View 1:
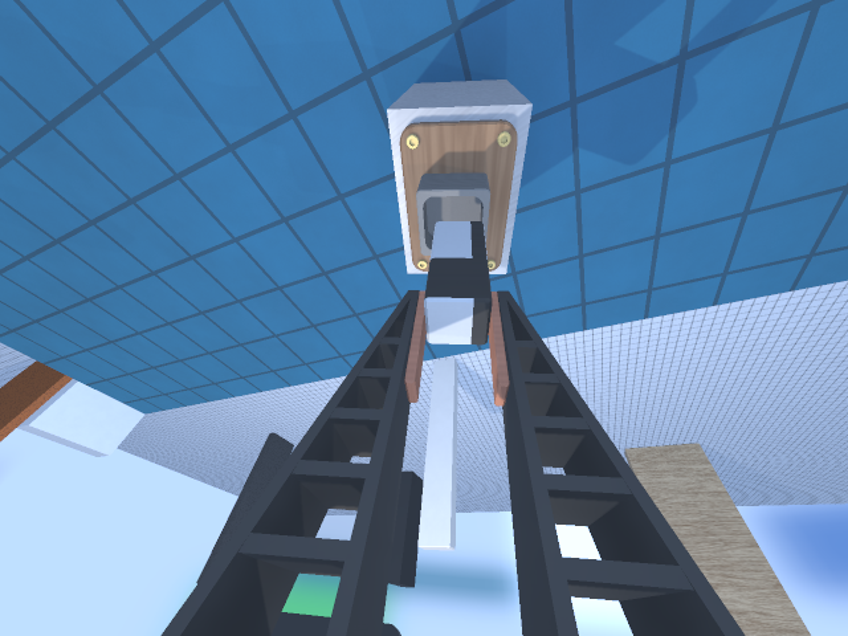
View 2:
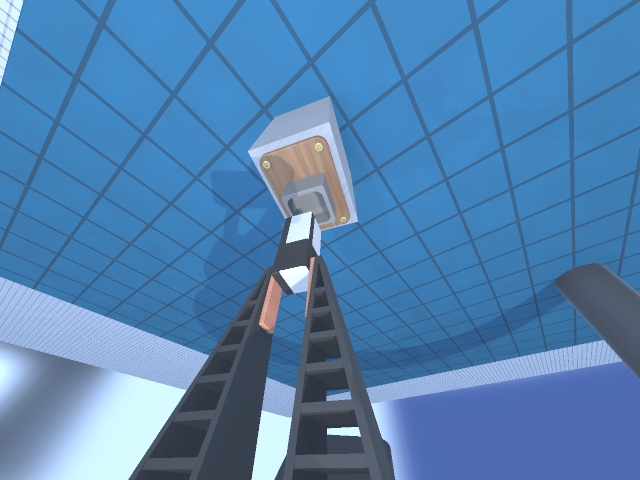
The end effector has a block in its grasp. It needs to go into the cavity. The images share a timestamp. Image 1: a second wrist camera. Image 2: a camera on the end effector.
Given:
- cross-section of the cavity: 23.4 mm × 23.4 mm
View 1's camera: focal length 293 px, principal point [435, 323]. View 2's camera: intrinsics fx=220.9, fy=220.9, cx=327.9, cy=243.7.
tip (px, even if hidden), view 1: [458, 242]
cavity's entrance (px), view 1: [452, 225]
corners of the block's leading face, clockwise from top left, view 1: [437, 222], [481, 222], [478, 260], [438, 260]
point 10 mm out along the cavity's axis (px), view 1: [452, 237]
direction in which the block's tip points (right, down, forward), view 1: [0.07, -0.70, 0.71]
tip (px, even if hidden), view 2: [303, 225]
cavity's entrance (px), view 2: [309, 210]
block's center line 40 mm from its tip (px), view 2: [295, 276]
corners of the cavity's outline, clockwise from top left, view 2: [285, 200], [320, 189], [332, 220], [299, 228]
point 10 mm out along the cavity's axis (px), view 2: [308, 219]
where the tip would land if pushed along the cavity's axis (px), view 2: [305, 211]
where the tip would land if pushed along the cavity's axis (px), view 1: [459, 224]
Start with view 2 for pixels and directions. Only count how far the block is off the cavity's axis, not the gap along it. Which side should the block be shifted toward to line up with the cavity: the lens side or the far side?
the lens side
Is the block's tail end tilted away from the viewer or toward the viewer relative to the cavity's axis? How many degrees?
0°
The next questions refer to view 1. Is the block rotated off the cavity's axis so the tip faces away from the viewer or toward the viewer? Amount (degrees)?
0°
